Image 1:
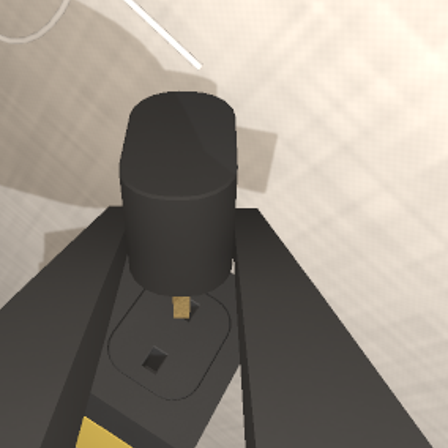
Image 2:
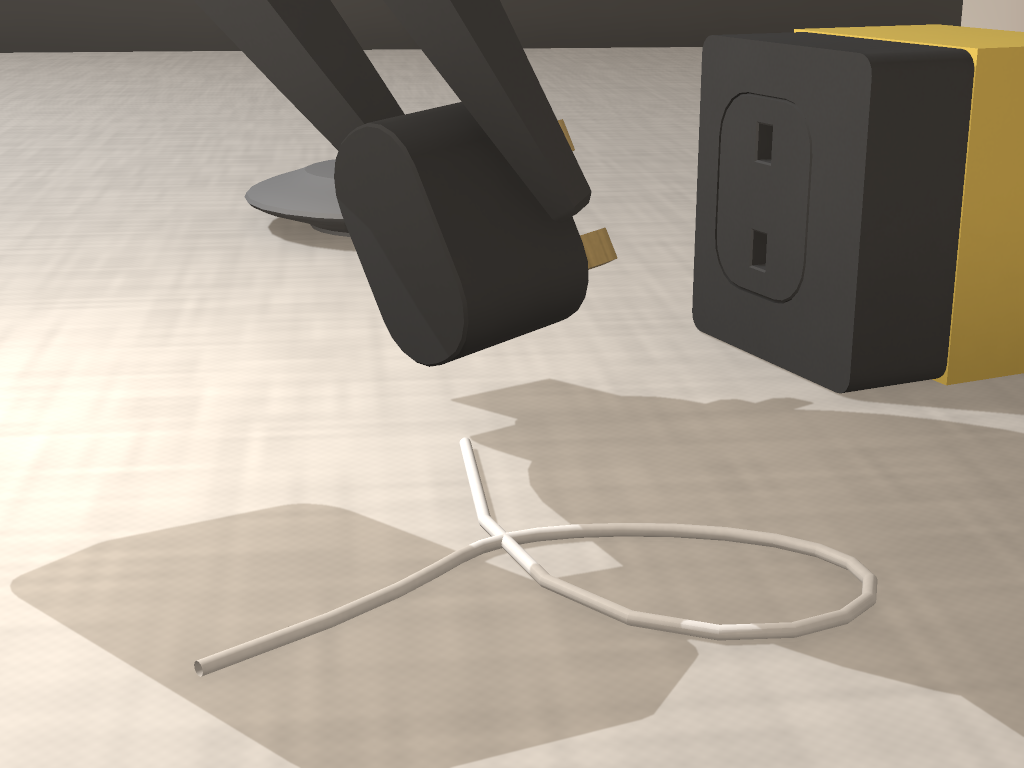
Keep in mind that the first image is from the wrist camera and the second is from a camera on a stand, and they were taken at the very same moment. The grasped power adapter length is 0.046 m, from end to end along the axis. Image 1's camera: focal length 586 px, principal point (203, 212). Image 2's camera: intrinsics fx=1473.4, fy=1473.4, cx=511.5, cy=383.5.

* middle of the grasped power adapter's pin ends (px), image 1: (183, 278)
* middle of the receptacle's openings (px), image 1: (171, 333)
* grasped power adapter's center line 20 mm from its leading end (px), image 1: (182, 224)
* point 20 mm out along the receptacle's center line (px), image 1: (183, 306)
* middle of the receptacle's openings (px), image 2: (760, 197)
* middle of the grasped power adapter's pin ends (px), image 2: (585, 191)
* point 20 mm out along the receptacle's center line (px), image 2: (676, 204)
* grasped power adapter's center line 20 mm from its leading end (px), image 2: (508, 214)
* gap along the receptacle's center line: 41.6 mm
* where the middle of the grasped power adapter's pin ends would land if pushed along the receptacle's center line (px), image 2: (769, 176)
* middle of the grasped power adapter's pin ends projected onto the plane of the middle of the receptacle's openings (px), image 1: (158, 340)
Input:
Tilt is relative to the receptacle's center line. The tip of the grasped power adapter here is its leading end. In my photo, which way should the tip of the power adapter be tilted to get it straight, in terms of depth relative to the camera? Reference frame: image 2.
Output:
Toward the camera
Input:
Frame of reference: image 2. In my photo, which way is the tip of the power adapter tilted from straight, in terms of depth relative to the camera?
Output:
Away from the camera
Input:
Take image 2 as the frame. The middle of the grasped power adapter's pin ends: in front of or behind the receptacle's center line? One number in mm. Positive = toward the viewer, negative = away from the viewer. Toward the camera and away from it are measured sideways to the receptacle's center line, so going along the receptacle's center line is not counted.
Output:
3.4
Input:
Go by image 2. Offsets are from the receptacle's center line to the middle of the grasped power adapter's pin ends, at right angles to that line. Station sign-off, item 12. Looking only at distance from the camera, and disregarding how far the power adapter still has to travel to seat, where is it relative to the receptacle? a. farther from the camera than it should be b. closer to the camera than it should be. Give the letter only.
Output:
b
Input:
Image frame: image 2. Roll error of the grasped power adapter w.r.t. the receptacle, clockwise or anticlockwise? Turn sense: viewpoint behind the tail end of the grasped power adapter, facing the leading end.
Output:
anticlockwise
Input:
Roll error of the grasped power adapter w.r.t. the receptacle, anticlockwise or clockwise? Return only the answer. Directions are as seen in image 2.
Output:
anticlockwise
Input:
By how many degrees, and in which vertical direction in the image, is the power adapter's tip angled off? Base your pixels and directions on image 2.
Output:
9° up
